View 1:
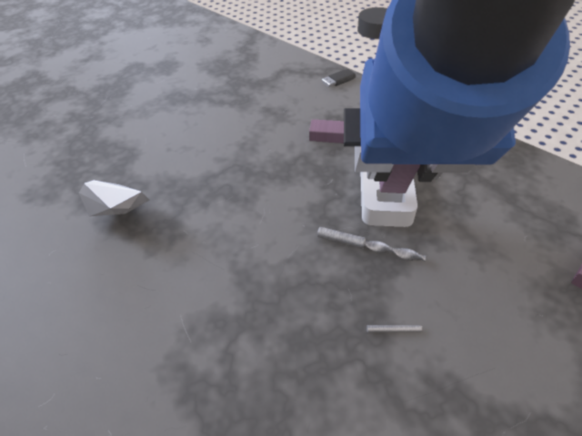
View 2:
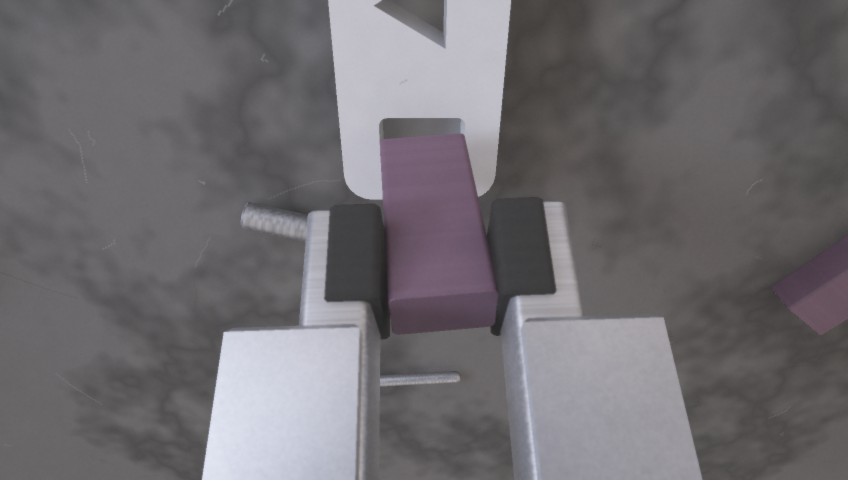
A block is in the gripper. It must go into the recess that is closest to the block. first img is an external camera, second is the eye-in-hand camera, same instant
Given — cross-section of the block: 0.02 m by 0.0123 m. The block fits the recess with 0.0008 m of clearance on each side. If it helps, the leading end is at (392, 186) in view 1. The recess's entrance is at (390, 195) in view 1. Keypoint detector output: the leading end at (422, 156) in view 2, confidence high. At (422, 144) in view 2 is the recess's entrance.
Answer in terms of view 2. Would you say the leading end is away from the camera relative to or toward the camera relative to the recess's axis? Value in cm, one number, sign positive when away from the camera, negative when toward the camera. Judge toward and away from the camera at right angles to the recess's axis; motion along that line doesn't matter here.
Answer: -0.10

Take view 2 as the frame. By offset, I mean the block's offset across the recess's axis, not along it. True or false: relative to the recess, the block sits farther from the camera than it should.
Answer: False

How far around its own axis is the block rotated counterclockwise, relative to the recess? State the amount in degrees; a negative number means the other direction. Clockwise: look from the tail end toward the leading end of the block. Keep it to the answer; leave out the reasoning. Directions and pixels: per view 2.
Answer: 2.5

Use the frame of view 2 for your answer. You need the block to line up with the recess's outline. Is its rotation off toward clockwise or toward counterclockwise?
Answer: It's off toward counterclockwise.

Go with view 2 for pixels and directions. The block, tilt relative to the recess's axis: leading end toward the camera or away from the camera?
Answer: Toward

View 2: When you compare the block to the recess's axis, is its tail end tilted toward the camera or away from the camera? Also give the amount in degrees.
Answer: Away, 14.4°
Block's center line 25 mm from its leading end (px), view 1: (400, 167)
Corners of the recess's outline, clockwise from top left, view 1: (376, 189), (404, 190), (405, 202), (377, 201)
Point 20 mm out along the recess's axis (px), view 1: (394, 176)
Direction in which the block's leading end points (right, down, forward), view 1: [-0.02, 0.46, 0.89]
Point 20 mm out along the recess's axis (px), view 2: (422, 181)
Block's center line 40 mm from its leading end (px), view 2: (440, 291)
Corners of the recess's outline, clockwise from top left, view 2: (378, 118), (465, 117), (463, 168), (380, 168)
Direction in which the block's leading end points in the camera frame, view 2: [-0.08, -0.76, 0.65]
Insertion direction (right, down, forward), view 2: [0.00, -0.58, 0.82]
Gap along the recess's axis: 0.92 cm
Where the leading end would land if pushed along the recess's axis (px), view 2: (422, 140)
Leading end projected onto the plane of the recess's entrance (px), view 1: (390, 194)

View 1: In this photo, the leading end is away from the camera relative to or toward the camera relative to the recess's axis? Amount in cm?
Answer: Away, 0.10 cm

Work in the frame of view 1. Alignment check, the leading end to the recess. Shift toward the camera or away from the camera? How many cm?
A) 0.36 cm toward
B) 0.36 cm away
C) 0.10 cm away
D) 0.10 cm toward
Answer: D
